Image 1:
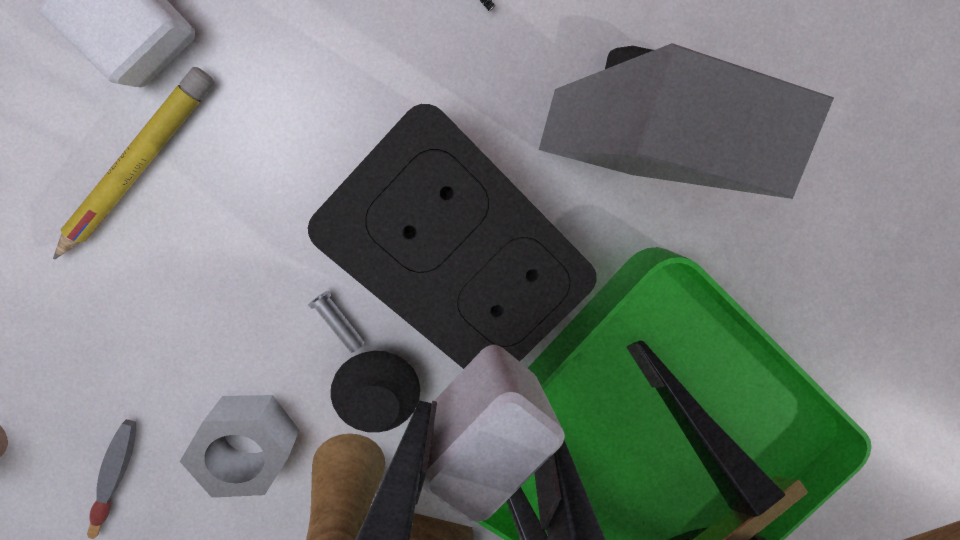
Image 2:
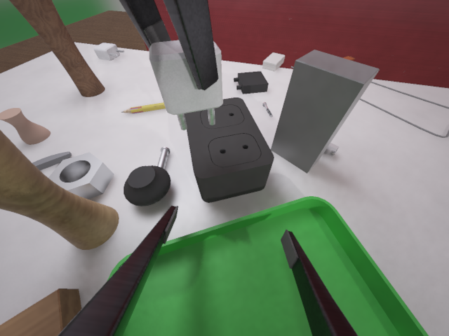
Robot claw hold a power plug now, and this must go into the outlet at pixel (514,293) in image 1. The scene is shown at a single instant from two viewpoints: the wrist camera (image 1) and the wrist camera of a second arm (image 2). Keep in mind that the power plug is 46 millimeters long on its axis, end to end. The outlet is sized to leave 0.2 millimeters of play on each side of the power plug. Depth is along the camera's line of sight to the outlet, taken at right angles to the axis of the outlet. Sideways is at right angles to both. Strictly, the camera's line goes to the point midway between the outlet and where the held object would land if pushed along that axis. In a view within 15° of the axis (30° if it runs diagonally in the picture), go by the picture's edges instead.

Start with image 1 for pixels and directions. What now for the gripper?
Move the power plug 24 mm to the right and 8 mm nearer to the camera. Then guide it straight in.

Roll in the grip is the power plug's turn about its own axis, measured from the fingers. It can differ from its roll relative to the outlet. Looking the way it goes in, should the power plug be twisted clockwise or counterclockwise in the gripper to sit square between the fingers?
It should be twisted counterclockwise in the gripper.
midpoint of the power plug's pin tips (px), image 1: [473, 370]
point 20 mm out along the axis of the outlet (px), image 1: [526, 312]
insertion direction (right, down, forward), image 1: [-0.13, -0.27, 0.96]
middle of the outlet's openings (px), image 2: [234, 148]
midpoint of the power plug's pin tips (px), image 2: [198, 126]
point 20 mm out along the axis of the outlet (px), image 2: [234, 130]
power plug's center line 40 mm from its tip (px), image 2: [186, 60]
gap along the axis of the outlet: 27 mm
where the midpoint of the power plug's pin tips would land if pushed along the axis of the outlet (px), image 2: [203, 152]
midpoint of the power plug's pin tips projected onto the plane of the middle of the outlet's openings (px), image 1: [465, 336]
